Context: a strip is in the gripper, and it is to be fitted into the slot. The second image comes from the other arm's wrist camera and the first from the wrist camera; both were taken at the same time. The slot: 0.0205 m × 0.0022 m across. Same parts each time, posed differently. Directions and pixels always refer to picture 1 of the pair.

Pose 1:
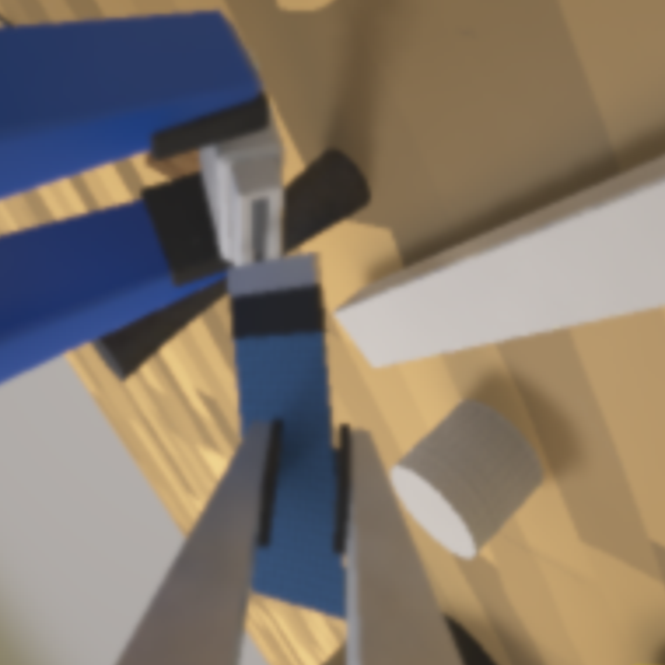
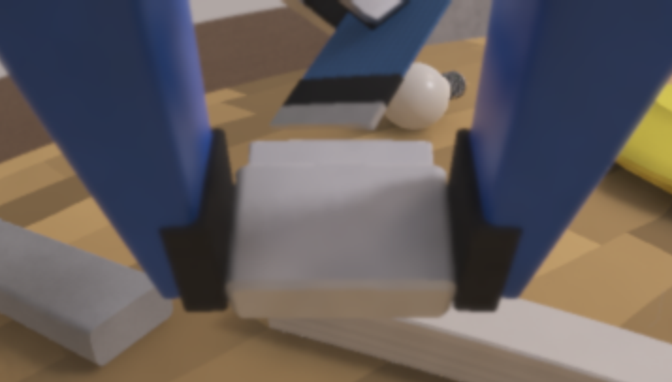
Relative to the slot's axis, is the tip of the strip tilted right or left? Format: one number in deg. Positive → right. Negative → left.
11
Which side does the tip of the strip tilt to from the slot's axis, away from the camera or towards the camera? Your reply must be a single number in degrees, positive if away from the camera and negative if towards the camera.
-25
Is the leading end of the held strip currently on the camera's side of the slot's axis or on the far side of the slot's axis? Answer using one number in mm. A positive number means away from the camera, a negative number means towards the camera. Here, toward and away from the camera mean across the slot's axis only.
-3.1
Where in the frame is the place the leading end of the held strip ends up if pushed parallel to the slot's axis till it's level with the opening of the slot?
[261, 228]
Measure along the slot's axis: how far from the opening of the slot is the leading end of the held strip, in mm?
5.1 mm

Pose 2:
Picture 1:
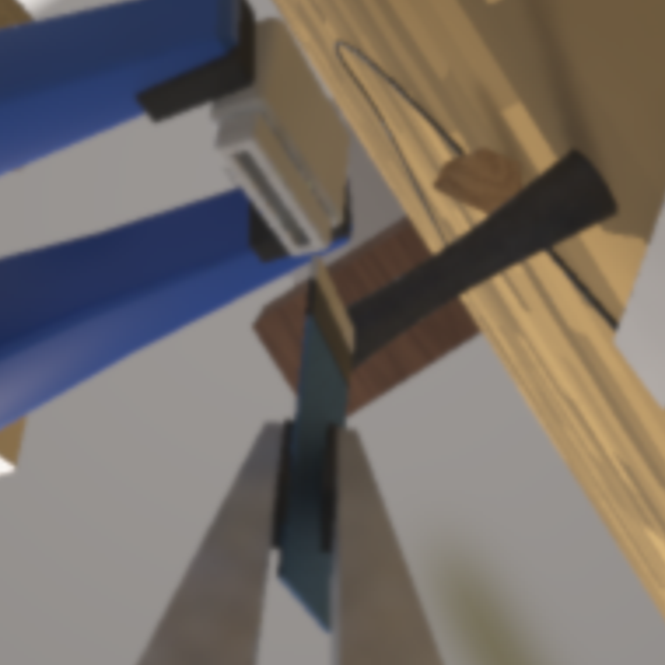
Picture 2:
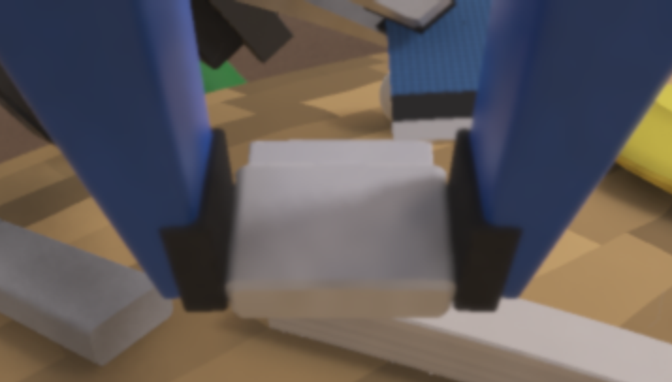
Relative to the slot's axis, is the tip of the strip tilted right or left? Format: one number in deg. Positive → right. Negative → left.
0
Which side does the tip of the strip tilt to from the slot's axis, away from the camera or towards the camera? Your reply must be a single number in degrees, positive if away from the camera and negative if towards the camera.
0
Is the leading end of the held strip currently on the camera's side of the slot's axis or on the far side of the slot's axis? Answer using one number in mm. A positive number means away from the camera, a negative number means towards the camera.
14.2
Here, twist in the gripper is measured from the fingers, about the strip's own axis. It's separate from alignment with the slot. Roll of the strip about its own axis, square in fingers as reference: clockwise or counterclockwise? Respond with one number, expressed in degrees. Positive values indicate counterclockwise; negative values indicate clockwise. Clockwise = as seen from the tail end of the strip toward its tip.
19
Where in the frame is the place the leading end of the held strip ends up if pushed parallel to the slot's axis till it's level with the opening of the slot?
[336, 271]
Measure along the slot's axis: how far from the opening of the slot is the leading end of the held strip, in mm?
4.3 mm

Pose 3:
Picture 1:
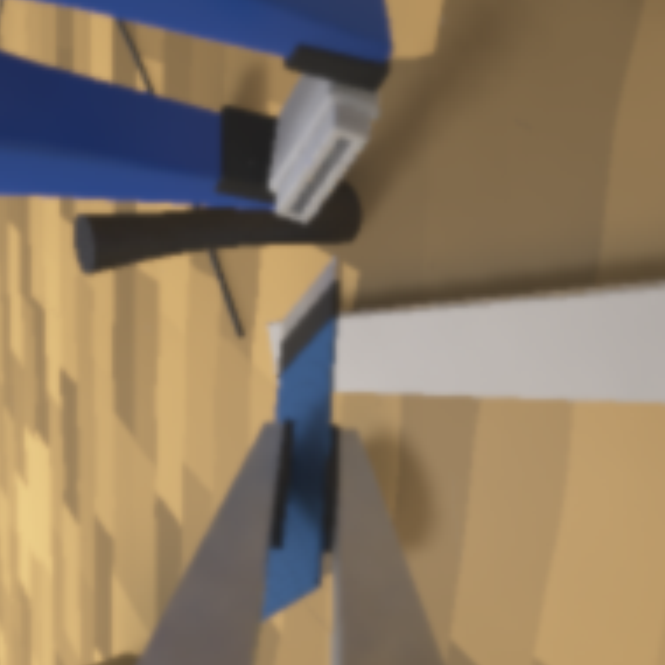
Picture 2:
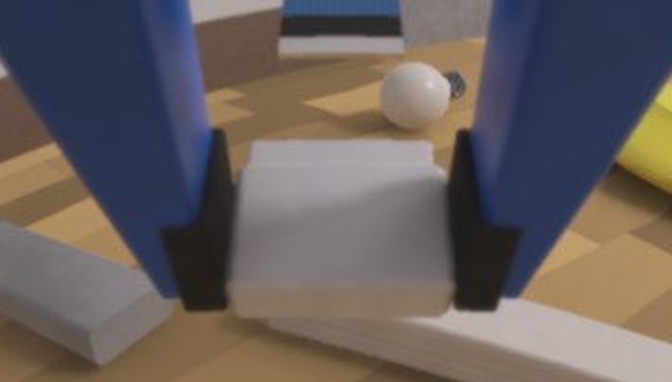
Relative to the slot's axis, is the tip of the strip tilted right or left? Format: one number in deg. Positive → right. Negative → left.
0
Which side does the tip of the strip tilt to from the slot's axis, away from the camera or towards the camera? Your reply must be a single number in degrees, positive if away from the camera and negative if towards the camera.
0
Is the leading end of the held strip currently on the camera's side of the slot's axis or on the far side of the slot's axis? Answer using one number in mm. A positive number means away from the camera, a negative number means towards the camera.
0.2
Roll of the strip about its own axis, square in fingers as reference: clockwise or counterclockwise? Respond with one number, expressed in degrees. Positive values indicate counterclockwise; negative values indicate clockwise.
-21
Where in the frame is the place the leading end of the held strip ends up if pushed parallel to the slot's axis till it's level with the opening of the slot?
[321, 179]
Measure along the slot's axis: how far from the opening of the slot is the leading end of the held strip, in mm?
21.1 mm
